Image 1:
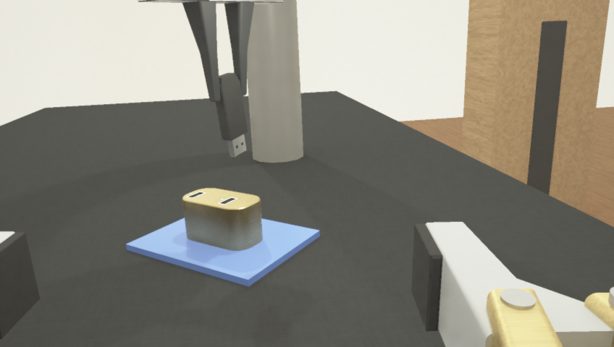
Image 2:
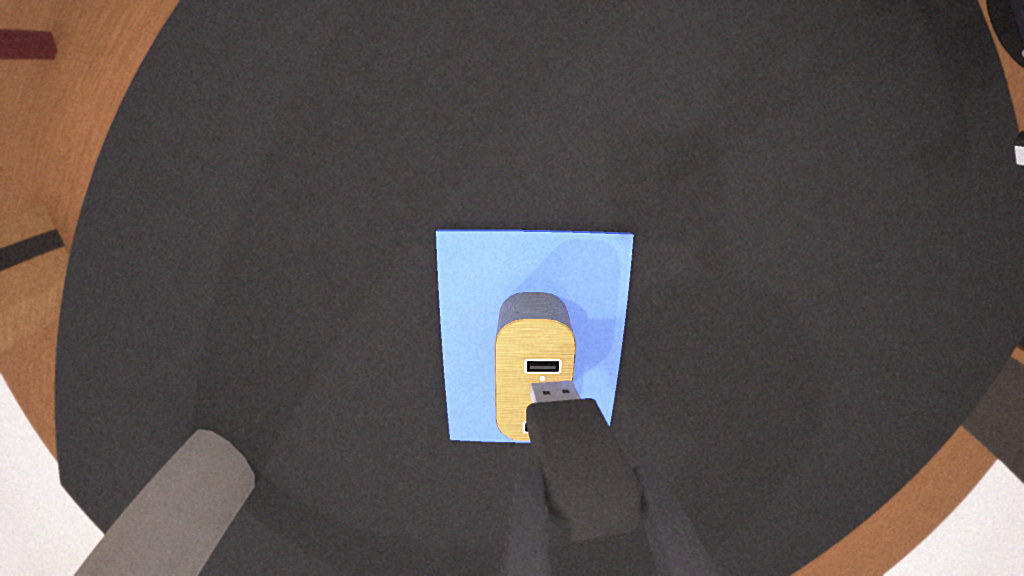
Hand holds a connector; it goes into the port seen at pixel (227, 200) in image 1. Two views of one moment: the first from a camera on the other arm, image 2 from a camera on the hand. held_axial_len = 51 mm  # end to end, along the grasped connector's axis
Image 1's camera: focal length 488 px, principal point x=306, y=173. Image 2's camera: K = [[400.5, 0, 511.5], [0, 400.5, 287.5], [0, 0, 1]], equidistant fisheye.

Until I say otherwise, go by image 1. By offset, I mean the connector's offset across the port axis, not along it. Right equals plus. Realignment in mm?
-9 mm
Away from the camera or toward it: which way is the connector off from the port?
toward
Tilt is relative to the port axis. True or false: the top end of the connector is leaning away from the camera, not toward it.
False
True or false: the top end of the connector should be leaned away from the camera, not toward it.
True
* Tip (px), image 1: x=238, y=153
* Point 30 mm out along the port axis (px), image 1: x=224, y=158
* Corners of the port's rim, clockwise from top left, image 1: x=218, y=203, x=231, y=197, x=236, y=198, x=224, y=204
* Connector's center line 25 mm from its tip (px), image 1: x=231, y=116
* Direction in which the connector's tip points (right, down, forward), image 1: [0.10, 0.91, 0.40]
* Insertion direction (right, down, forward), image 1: [0.04, 0.96, 0.28]
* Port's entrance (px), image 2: x=542, y=366
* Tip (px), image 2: x=551, y=388
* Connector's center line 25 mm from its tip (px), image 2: x=573, y=443
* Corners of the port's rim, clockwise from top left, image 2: x=526, y=360, x=559, y=360, x=558, y=372, x=526, y=371
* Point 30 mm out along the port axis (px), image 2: x=547, y=414
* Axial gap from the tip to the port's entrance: 35 mm
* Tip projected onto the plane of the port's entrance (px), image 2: x=545, y=335
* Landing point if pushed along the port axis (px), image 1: x=242, y=203
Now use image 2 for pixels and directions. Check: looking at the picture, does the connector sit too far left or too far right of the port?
Too far right
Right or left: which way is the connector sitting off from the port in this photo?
right
